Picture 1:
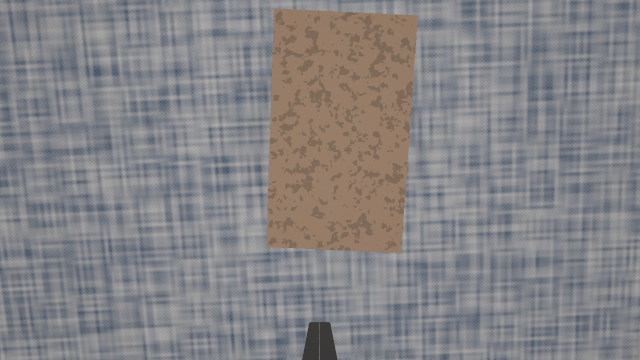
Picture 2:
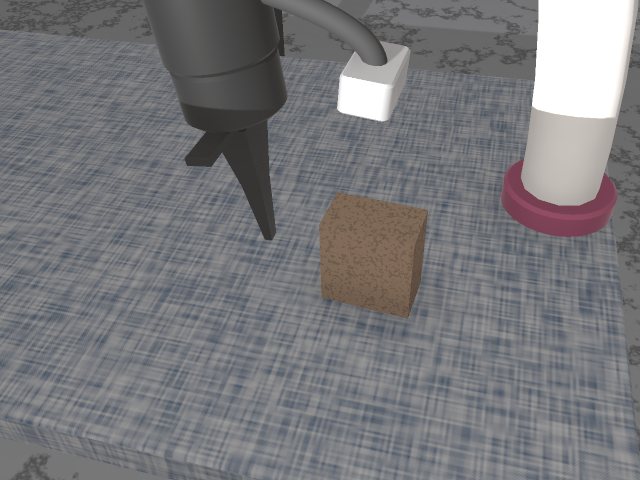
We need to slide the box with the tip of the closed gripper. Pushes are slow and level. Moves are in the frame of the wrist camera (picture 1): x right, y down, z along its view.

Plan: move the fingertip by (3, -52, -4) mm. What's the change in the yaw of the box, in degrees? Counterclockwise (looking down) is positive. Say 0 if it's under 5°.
0

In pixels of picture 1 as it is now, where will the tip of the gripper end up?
(327, 206)

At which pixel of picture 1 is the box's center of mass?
(333, 140)

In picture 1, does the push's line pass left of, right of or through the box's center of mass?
Through it
